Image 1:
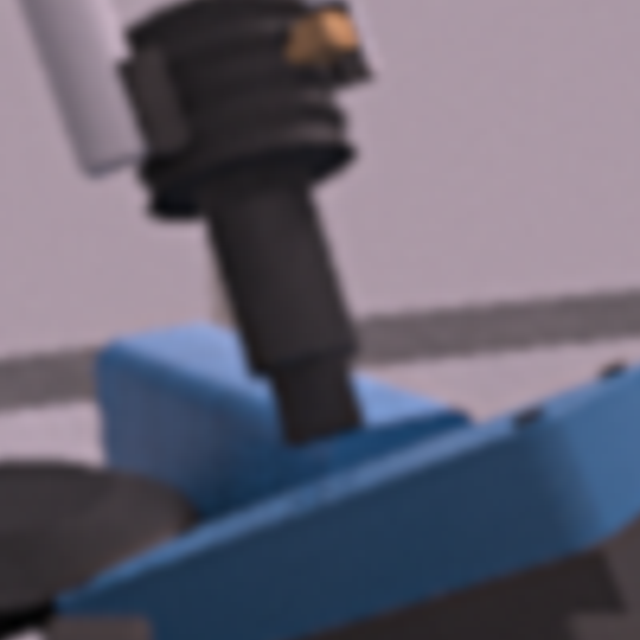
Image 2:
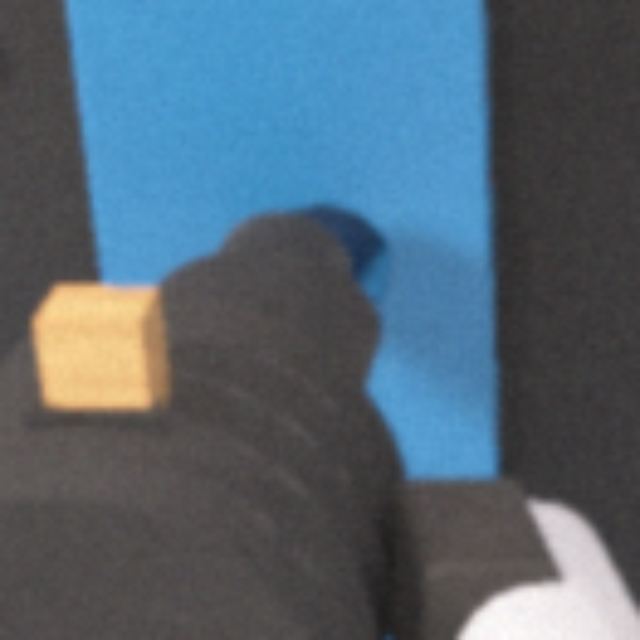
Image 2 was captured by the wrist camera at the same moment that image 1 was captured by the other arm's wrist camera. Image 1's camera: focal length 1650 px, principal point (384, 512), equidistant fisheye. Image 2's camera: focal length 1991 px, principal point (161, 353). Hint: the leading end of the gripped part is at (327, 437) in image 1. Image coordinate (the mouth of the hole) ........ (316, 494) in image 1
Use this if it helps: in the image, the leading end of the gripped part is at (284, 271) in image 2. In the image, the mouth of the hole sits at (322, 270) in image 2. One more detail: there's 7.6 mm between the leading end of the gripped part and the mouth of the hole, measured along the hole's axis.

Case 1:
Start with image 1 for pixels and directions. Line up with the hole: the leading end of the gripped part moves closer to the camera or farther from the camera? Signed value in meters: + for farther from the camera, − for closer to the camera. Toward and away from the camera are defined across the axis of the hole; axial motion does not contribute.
-0.0005
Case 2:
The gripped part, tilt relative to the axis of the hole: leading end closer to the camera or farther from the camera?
closer
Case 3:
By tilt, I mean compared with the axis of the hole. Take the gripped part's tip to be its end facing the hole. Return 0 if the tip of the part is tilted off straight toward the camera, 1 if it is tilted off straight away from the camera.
0
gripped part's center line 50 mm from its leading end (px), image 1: (241, 145)
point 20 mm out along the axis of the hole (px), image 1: (266, 378)
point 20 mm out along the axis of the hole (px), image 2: (324, 360)
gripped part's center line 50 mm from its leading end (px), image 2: (166, 540)
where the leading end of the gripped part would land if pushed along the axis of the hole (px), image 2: (285, 240)
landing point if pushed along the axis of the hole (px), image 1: (345, 481)
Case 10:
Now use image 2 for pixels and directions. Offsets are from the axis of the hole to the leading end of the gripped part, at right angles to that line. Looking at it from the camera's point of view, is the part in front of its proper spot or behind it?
front
